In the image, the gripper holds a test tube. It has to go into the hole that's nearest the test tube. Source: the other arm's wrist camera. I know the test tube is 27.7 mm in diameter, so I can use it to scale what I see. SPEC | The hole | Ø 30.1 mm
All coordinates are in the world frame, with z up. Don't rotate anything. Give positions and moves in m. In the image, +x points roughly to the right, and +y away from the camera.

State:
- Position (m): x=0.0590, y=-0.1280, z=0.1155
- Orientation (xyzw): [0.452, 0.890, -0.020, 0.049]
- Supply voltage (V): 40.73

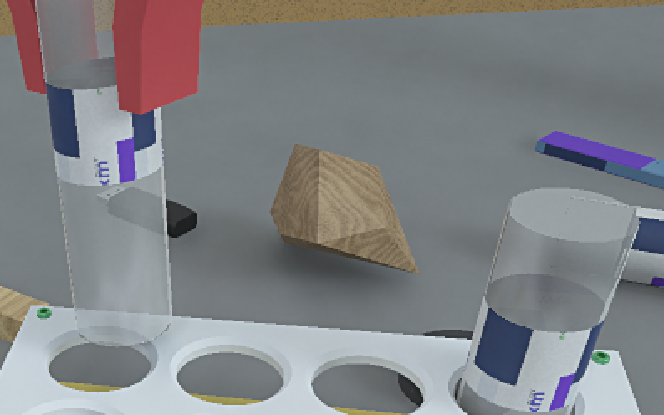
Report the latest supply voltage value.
40.73 V
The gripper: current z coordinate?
0.1155
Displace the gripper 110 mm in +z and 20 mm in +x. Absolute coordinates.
x=0.0790, y=-0.1280, z=0.2255
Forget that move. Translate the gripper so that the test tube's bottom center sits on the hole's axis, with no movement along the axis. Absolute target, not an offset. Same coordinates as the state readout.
x=0.0510, y=-0.1338, z=0.1155
